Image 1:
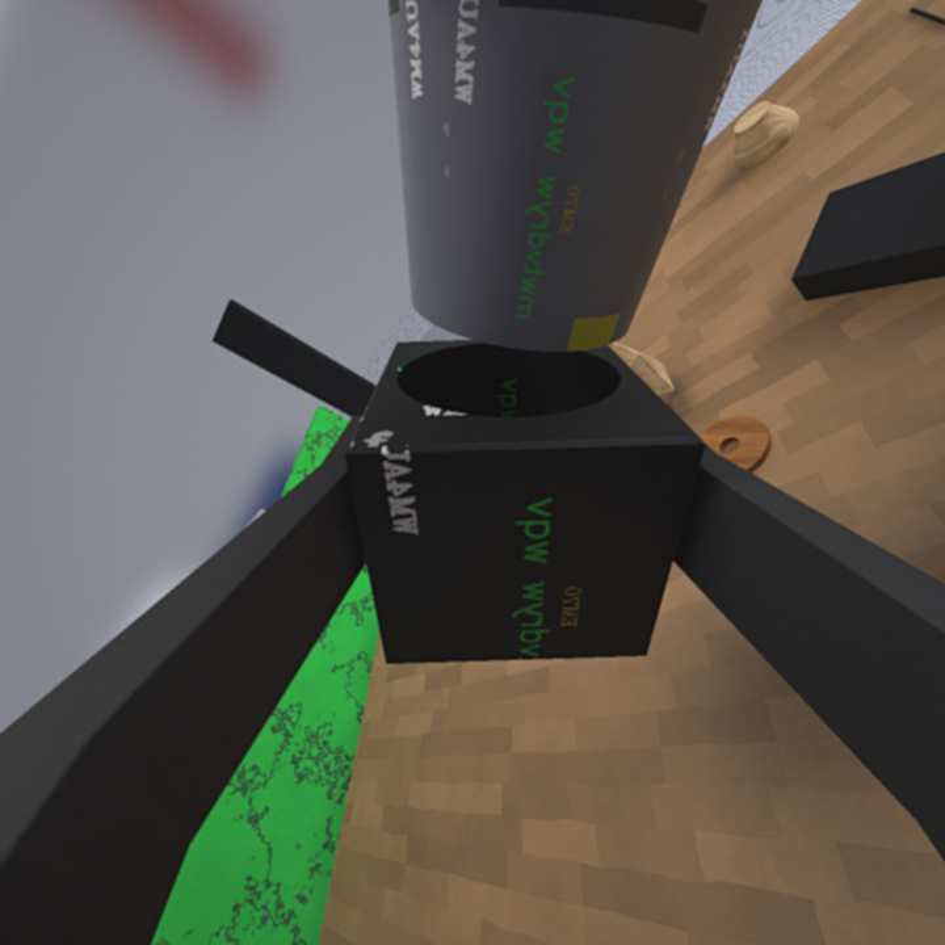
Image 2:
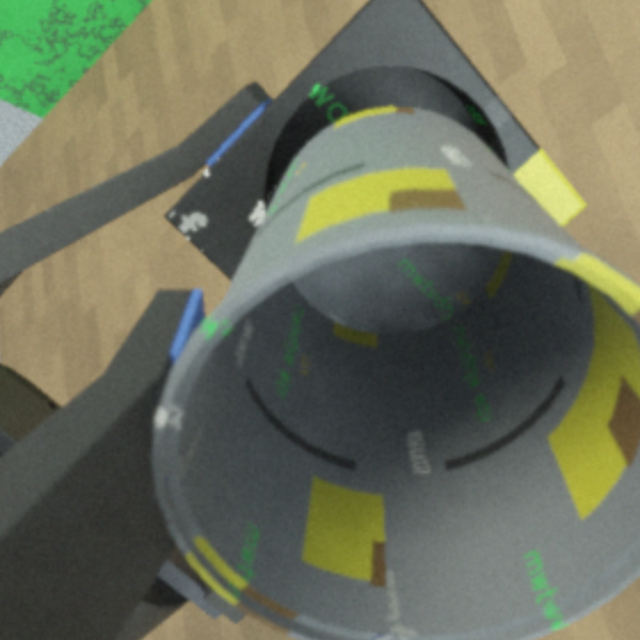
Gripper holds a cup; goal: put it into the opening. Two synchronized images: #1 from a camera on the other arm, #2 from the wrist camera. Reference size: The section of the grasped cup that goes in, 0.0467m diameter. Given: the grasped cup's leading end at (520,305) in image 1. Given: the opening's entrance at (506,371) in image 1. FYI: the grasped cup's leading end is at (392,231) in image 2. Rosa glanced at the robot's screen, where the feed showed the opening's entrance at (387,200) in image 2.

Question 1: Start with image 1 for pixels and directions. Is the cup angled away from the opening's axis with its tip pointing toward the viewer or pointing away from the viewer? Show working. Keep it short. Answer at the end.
If it were straight, the cup would be seen about 79° from end-on
It's seen about 72° from end-on
Its rear end leans 79 - 72 = 7° toward the viewer, so its tip points away from the viewer
Answer: away
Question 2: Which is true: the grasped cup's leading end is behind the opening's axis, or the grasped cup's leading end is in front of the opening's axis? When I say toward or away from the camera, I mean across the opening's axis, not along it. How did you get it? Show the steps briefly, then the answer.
Tip at (520,305), opening at (506,371)
Gap along the axis ≈ 15.4 mm
Pushed straight in, it lands at (518,374)
Its miss has a component of 2.9 px toward the viewer
Scale that way ≈ 1.41 px/mm
Offset = 2.9 / 1.41 = 2.1 mm
Answer: in front
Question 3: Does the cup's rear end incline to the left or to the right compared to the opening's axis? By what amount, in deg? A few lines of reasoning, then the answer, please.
Tip at (520,305)
30 mm back along its center line: (546,132)
If it were straight, that would be at (525,132)
The difference has a component of 21.1 px to the right
At about 5.68 px/mm, that's 21.1 / 5.68 = 3.7 mm
Its rear end leans asin(3.7 / 30) = 7° that way, so its tip points to the left
Answer: right, 7°
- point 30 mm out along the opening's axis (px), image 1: (509,228)
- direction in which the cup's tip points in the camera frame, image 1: [-0.09, 0.78, 0.62]
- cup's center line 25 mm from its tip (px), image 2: (400,287)
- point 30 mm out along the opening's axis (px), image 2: (399,229)
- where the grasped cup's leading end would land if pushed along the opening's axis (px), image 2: (387,216)
